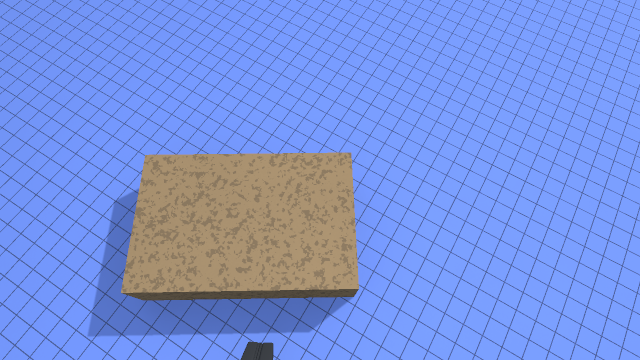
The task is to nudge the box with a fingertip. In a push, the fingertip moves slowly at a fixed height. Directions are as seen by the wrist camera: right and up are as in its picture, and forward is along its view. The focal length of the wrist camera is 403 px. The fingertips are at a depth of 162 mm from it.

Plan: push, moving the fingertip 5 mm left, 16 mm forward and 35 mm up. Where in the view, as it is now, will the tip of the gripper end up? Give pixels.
[253, 259]

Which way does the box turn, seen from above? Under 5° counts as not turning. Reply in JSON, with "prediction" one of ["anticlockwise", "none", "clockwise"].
{"prediction": "none"}
